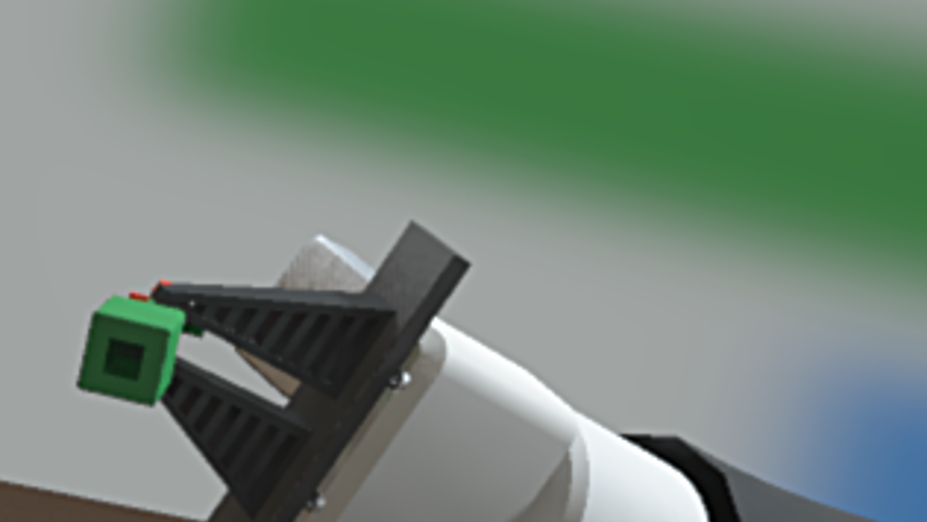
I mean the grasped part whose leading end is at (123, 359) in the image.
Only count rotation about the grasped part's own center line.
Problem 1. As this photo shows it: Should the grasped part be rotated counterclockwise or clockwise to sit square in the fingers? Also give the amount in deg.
21 degrees clockwise
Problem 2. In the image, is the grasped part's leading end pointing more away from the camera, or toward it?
Toward
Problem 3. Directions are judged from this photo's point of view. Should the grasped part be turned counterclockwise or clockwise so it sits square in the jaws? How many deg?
21 degrees clockwise
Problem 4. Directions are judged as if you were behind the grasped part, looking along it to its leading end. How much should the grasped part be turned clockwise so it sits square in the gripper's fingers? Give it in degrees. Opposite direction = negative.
-21
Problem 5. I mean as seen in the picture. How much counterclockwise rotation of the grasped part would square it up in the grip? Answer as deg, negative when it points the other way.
-21
